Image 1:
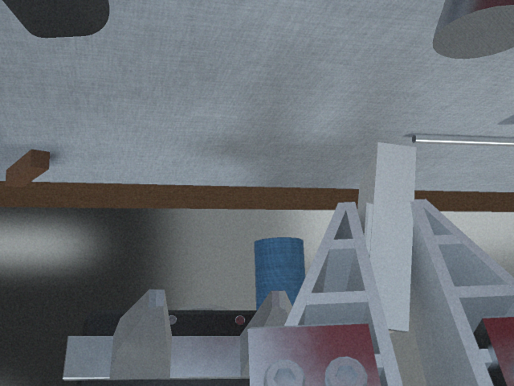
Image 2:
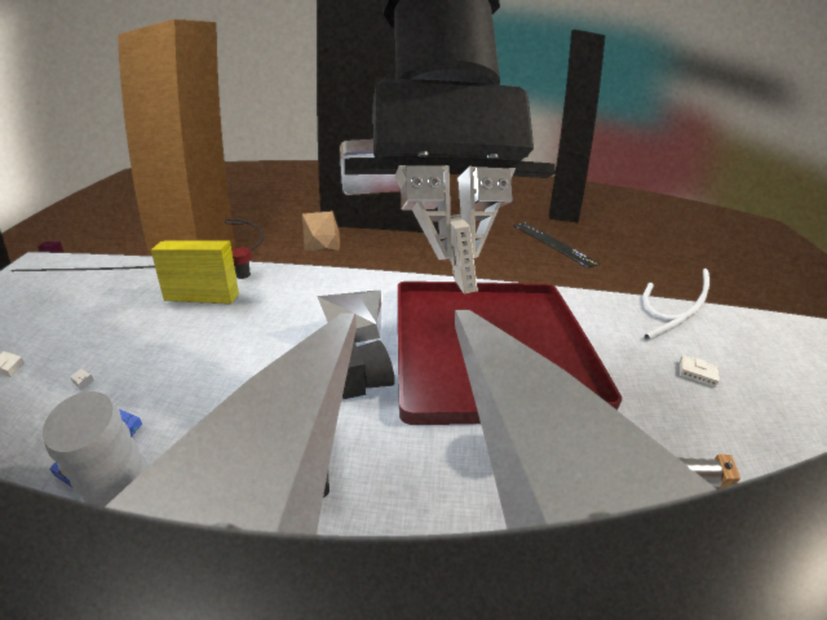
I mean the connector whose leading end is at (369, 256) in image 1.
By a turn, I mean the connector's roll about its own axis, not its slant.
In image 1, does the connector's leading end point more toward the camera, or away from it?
away

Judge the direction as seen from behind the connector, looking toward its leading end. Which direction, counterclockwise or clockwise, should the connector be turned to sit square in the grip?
counterclockwise

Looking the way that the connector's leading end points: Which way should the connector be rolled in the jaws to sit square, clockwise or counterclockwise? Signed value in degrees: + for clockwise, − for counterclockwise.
-11
